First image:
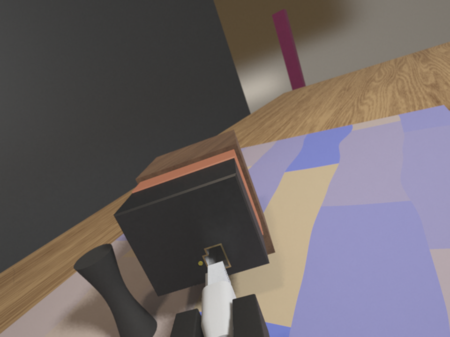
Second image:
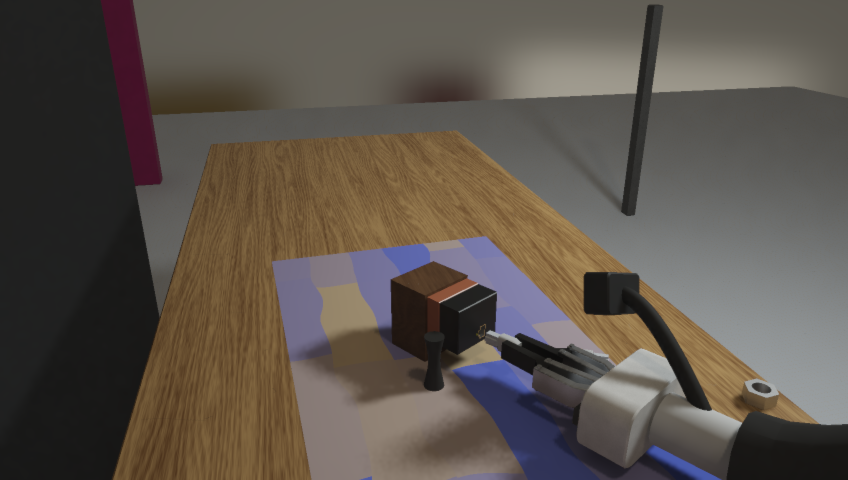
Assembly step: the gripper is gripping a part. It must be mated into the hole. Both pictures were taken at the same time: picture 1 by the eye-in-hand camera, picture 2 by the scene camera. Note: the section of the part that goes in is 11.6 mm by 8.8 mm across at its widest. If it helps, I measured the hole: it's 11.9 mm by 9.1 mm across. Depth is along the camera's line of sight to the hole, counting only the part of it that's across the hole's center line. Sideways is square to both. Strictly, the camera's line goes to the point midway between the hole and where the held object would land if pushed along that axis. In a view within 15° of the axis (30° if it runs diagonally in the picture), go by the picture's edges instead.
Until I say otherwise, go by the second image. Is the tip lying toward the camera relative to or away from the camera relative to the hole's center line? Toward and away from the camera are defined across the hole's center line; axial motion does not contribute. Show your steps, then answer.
The second image: tip at [487, 336], hole at [482, 331]
The first image: tip at [219, 273], hole at [217, 257]
Let g be the gap along the axis, d the offset away from the second image's camera, and s the offset downward in the second image
s ≈ 2.6 mm
In the second image it looks 7.0 mm out along the axis: 0.84 g + 0.54 d = 7.0
In the first image it looks 1.1 mm across the axis (right is positive): 0.97 d - 0.26 s = 1.1
Solving: g = 7.2 mm, d = 1.8 mm
Answer: Away
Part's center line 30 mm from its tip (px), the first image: [223, 334]
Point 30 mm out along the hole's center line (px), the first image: [215, 311]
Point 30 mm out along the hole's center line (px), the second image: [506, 342]
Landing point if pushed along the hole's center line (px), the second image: [482, 334]
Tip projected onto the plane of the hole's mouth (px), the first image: [219, 263]
